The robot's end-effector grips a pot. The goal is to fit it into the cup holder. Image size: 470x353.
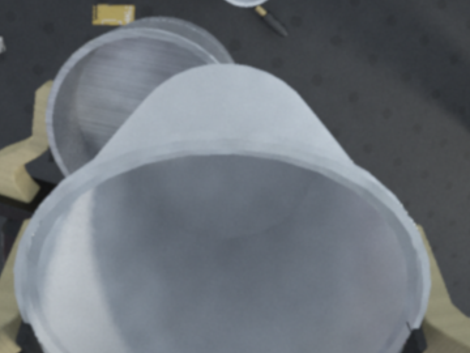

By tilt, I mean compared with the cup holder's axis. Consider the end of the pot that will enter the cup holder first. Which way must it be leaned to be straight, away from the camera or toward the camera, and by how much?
Away from the camera, 2°
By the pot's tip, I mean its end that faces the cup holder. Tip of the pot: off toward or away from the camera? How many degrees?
Toward, 2°
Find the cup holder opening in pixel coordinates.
[141, 133]
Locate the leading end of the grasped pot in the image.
[223, 160]
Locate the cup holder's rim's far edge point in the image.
[125, 211]
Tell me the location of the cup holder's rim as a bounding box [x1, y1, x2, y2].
[52, 37, 237, 214]
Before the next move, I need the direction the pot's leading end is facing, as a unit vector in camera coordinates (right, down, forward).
[0.00, -0.48, 0.88]
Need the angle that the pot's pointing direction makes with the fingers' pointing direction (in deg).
11°
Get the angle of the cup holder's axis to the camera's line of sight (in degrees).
24°
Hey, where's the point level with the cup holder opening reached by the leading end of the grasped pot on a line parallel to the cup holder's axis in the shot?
[224, 138]
